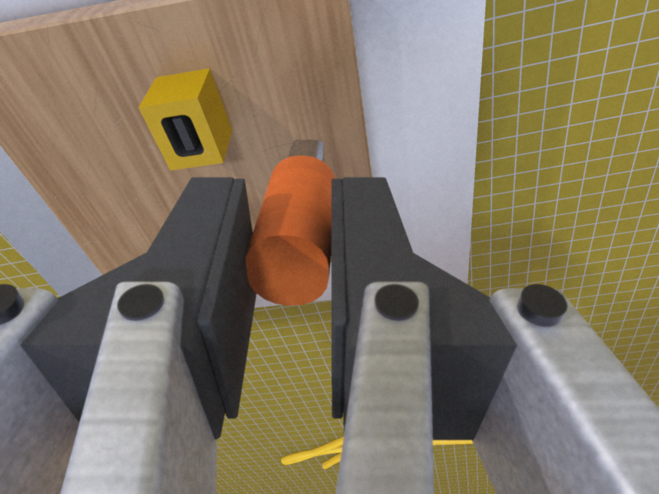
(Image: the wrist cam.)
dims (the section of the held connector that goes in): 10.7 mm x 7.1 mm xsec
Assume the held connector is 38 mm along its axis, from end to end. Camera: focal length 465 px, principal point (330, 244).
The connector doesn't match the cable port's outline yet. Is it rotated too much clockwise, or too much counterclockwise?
It's rotated too much clockwise.

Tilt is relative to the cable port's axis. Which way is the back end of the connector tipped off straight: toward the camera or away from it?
The back end is tipped toward the camera.

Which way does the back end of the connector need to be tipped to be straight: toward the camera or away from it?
The back end needs to be tipped away from the camera.

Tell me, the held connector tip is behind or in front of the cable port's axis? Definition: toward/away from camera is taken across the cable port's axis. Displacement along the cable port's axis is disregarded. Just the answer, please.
In front

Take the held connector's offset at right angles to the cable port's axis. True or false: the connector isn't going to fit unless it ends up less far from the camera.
False
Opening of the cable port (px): (182, 136)
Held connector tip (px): (308, 162)
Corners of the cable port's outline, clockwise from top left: (158, 118), (188, 113), (205, 153), (177, 157)
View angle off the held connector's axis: 27°
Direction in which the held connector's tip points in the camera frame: [0.05, -0.59, 0.81]
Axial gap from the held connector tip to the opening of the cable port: 10.4 mm
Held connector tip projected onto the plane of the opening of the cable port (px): (309, 136)
